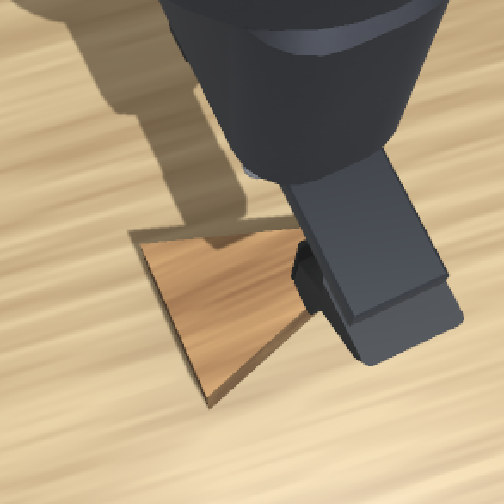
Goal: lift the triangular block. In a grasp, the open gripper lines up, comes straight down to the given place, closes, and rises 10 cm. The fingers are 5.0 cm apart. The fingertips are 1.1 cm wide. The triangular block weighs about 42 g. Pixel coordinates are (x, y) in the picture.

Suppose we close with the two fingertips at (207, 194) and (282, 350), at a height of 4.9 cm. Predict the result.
The fingers miss it, and close on air.
